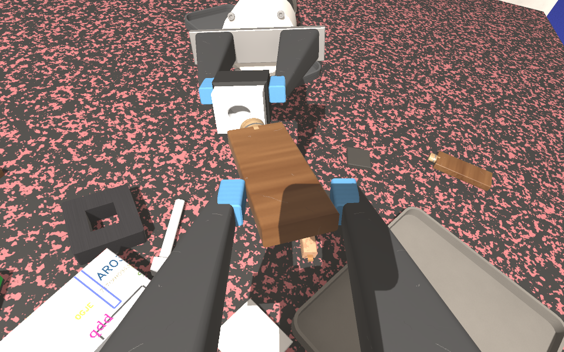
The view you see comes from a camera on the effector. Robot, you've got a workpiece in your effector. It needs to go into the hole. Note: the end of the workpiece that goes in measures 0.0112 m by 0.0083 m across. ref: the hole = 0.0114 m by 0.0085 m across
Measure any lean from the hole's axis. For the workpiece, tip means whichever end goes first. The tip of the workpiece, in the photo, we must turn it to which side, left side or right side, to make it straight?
right
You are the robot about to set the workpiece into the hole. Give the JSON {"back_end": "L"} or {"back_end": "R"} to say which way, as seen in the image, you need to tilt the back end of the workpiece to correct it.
{"back_end": "L"}
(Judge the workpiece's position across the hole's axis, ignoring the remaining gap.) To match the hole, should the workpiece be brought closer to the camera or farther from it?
Farther
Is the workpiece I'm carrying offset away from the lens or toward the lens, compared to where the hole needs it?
It's offset toward the lens.
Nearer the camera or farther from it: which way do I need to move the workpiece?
Farther from it.
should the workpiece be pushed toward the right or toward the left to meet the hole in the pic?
toward the left
